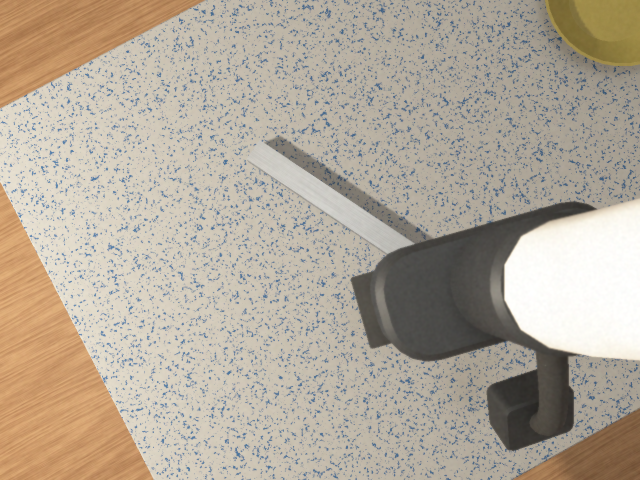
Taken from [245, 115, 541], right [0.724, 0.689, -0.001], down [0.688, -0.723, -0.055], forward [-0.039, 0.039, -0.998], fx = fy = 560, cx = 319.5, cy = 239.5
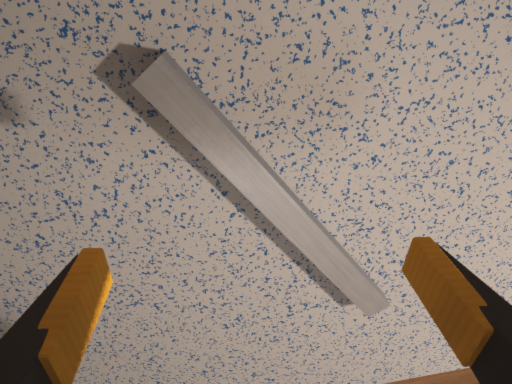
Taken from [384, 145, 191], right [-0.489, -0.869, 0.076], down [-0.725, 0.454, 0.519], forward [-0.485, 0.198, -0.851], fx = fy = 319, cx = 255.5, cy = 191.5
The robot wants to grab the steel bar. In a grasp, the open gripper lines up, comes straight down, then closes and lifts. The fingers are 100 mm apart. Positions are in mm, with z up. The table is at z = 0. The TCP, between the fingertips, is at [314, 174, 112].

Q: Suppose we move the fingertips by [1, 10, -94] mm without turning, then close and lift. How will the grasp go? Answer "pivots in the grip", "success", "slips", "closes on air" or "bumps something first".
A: closes on air

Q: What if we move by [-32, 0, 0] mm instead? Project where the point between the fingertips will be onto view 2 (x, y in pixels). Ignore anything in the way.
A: [303, 311]

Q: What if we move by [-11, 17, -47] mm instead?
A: [234, 221]

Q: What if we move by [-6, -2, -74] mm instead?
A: [257, 169]

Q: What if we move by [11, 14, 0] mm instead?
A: [210, 255]

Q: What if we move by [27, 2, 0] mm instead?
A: [215, 206]

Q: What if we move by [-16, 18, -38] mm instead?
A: [237, 241]

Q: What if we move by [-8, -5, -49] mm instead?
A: [270, 192]
